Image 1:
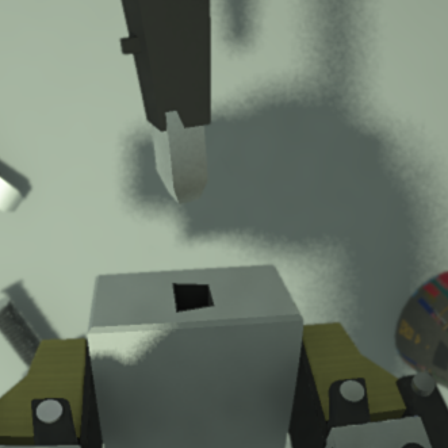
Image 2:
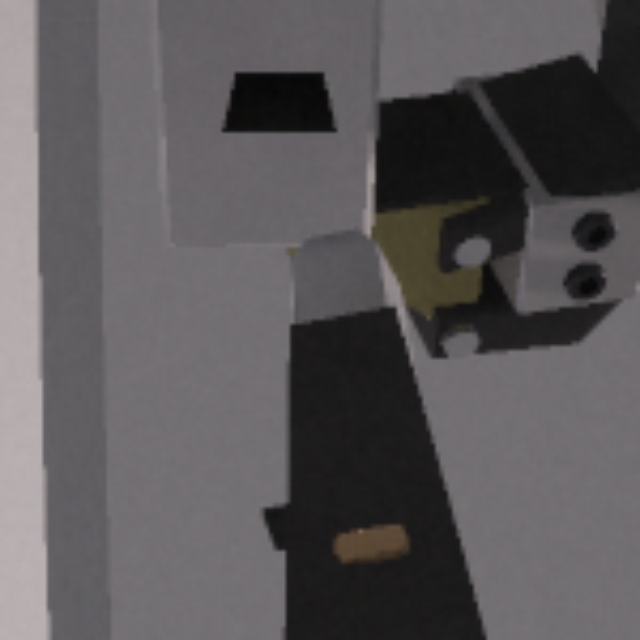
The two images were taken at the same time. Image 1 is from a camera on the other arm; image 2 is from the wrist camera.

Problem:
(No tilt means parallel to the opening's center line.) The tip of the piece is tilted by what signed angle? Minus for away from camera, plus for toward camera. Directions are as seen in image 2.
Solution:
+3.0°
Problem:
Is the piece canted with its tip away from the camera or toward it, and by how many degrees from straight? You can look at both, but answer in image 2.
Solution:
Tip toward the camera, 3.0°
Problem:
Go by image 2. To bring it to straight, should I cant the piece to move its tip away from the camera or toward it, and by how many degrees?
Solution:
Tip away from the camera, 3.0°
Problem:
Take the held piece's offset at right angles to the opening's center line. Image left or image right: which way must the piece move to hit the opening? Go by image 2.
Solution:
Image left
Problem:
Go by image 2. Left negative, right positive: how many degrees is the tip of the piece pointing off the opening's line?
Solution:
-3.3°
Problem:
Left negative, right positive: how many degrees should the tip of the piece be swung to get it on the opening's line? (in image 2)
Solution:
3.3°
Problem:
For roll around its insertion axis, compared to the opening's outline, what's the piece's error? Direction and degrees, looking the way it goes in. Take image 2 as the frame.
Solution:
Counterclockwise 12.0°
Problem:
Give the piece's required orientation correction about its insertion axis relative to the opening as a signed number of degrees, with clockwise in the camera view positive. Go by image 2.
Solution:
12.0°
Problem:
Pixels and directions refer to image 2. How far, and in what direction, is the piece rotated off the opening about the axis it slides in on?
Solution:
12.0 degrees counterclockwise
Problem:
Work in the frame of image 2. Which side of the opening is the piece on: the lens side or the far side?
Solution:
the far side
